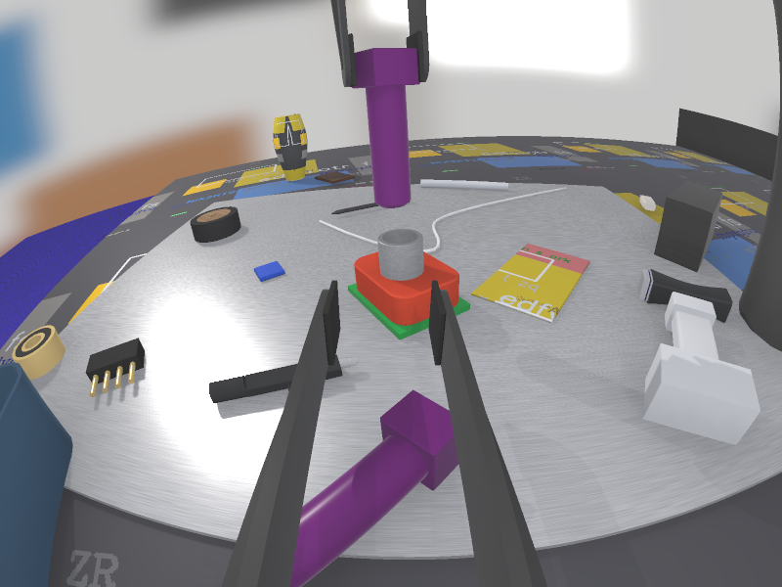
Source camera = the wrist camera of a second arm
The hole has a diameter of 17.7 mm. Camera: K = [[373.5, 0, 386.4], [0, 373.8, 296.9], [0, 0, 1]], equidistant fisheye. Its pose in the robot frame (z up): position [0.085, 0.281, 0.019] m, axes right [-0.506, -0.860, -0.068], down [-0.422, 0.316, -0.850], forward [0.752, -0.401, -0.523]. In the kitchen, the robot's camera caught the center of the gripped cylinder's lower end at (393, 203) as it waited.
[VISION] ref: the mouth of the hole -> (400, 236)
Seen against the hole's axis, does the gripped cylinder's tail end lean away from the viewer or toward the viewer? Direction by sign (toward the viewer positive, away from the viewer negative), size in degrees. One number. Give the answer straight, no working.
1
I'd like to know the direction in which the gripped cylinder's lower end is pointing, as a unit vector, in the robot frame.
[0.02, -0.01, -1.00]
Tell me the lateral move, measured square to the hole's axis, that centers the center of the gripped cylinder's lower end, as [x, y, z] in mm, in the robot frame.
[0.2, -3.0, 0.0]
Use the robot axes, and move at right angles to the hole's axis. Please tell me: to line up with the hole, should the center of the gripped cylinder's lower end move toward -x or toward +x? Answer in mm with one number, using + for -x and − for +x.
-0.2
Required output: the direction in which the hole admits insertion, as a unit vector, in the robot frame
[0.00, 0.00, -1.00]
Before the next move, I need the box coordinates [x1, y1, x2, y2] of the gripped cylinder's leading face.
[379, 199, 407, 208]
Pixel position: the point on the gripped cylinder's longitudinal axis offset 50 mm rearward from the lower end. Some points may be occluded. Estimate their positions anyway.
(386, 96)
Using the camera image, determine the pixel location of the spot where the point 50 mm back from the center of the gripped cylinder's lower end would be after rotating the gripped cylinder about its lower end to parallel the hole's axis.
(385, 96)
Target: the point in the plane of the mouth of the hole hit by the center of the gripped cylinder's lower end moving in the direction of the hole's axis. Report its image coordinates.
(395, 238)
